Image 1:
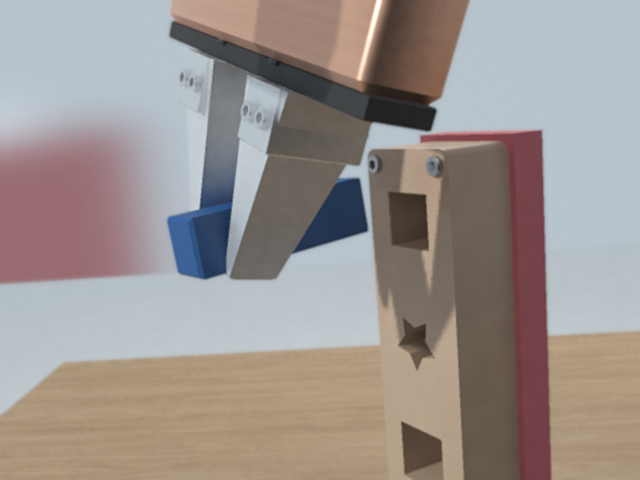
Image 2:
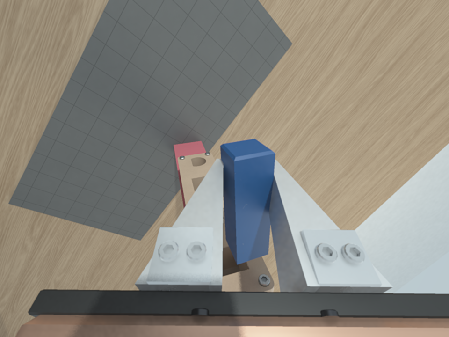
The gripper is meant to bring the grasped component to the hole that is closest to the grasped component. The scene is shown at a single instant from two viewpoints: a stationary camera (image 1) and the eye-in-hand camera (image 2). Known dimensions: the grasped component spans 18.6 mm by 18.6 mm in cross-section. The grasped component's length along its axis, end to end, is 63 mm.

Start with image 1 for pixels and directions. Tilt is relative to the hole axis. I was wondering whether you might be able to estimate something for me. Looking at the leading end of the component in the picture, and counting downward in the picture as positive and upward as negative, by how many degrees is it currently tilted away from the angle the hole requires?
-4°
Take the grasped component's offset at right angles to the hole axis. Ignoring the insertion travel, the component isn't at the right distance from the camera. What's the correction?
Bring it closer to the camera.
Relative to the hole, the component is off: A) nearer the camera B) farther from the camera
B
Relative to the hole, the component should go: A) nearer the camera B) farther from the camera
A
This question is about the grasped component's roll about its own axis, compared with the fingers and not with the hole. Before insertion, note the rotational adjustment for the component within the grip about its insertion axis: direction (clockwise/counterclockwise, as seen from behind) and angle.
Clockwise, 18°
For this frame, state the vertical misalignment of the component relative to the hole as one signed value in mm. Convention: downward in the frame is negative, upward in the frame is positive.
+9.7 mm
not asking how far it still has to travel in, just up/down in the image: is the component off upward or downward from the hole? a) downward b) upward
b
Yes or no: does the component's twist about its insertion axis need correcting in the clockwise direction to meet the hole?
Yes
